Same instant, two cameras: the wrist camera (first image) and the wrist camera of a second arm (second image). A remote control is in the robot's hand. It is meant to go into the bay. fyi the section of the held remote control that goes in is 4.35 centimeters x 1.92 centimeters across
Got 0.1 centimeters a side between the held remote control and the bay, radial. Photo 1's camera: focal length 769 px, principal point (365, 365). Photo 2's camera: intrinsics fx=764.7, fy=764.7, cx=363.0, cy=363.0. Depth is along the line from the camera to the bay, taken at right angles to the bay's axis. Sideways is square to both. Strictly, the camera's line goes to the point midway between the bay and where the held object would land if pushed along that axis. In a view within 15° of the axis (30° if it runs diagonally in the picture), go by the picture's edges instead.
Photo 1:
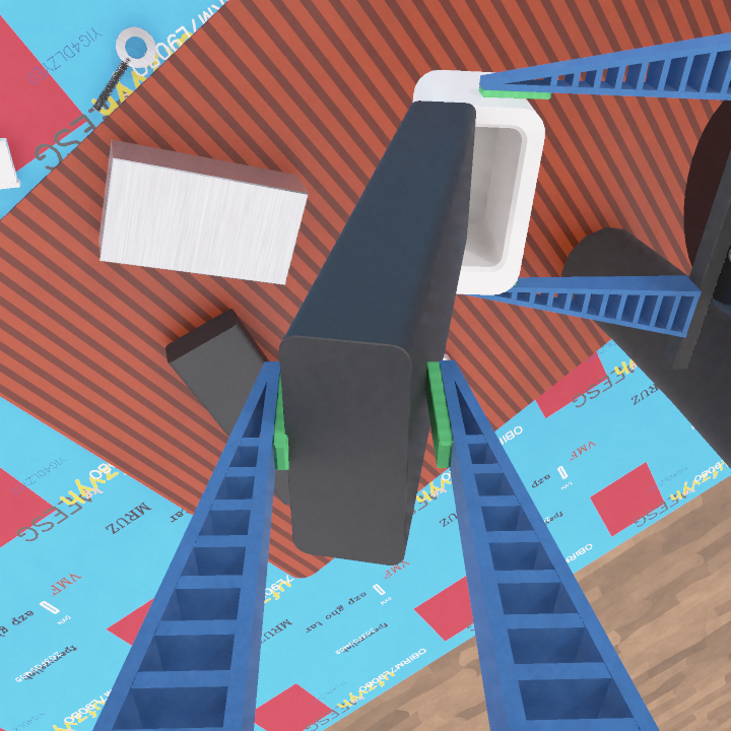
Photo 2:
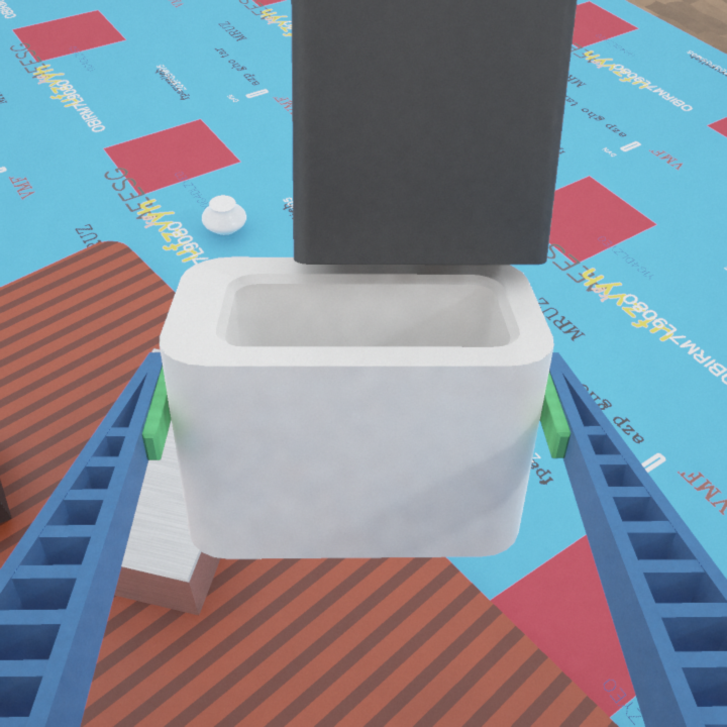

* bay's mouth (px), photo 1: (478, 202)
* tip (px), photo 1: (439, 176)
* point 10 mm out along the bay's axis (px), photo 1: (483, 215)
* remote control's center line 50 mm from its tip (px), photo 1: (417, 244)
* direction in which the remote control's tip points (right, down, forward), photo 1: [0.19, -0.53, 0.83]
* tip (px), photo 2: (415, 251)
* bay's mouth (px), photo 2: (367, 307)
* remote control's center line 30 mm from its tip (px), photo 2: (424, 71)
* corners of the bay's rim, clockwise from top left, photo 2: (236, 277), (493, 278), (515, 342), (221, 342)
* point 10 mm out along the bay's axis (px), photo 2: (368, 253)
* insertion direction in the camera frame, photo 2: [-0.02, 0.83, 0.56]
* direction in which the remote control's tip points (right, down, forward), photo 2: [-0.03, 0.93, 0.37]
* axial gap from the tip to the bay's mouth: 4 mm
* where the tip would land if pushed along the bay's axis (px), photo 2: (414, 269)
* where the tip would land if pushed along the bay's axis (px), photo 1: (437, 172)
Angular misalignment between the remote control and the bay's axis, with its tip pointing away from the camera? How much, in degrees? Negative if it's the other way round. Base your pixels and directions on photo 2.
-13
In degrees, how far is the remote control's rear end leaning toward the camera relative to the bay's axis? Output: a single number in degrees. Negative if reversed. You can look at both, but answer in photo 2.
-13
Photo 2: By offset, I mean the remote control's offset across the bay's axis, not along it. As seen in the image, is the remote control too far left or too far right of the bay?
Too far right
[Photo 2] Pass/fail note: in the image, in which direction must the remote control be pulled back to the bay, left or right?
Left
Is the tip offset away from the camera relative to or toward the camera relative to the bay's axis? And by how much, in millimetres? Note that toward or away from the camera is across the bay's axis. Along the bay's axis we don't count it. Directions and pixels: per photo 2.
away, 14 mm
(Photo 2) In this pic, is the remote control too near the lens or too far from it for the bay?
Too far
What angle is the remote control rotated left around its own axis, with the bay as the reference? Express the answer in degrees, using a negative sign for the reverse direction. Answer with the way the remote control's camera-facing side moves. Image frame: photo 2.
-3
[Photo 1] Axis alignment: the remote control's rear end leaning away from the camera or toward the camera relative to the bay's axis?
toward
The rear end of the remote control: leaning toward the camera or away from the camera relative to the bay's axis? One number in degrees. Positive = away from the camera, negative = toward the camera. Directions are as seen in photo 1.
-6
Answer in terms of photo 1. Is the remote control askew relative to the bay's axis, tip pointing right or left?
right
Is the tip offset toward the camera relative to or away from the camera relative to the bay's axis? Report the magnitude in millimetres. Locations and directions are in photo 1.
toward, 14 mm
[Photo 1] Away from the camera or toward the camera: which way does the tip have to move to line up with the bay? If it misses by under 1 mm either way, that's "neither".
away
